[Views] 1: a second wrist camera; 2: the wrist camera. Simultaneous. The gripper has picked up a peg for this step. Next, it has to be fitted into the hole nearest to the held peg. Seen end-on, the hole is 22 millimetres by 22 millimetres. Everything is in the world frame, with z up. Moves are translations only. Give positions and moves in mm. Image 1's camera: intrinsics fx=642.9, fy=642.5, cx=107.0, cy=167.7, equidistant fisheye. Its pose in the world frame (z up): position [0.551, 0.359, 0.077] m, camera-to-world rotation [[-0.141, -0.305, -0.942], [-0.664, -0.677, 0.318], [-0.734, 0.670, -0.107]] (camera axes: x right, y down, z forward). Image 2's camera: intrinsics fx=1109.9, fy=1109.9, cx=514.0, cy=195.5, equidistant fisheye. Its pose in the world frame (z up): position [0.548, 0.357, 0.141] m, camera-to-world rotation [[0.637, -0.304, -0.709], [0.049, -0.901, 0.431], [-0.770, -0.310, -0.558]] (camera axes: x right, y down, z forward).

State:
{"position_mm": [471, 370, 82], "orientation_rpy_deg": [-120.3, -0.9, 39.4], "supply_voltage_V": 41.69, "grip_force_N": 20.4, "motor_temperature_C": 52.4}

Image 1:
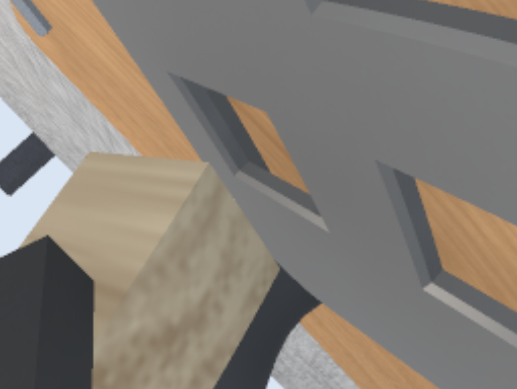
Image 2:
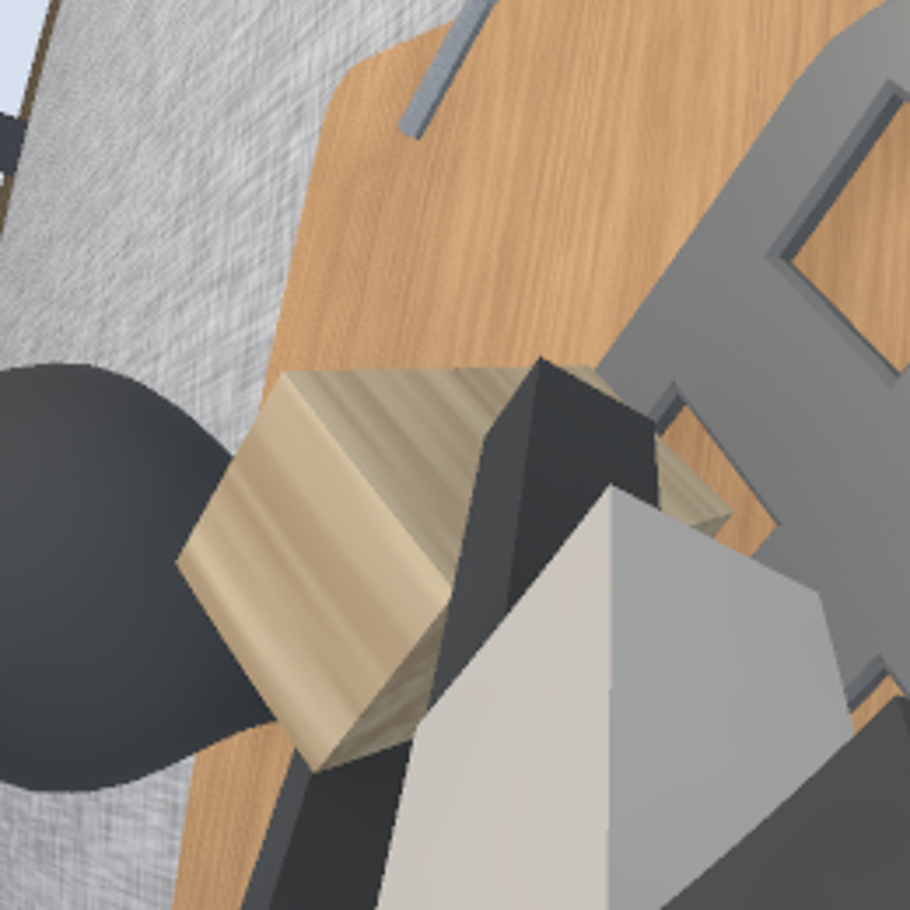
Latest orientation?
[-120.3, -0.9, 39.4]

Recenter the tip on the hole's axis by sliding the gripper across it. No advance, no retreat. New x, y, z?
[467, 371, 82]

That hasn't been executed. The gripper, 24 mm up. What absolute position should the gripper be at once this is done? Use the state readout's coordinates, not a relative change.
[471, 370, 106]
